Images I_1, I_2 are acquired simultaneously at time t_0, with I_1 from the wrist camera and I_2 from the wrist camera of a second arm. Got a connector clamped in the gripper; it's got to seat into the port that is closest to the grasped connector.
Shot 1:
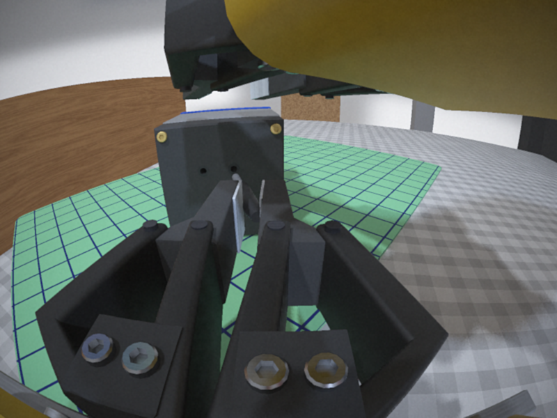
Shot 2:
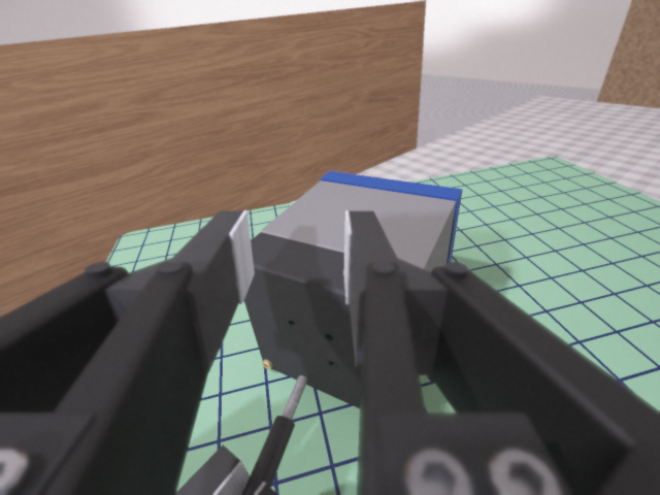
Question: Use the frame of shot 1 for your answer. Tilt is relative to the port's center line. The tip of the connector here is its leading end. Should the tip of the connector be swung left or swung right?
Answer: It should be swung right.
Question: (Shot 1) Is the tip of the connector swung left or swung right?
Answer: It's swung left.
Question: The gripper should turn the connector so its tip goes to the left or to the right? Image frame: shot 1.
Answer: So the tip goes to the right.
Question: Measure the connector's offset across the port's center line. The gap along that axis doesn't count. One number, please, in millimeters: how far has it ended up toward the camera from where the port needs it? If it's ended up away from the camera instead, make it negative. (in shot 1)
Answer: +3 mm
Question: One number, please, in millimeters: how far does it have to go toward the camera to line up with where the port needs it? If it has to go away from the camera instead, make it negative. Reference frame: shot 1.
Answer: -3 mm
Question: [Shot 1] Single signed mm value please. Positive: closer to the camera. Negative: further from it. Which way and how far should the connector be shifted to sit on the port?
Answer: -3
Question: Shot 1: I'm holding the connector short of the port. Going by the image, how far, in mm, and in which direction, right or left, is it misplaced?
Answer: 1 mm, right
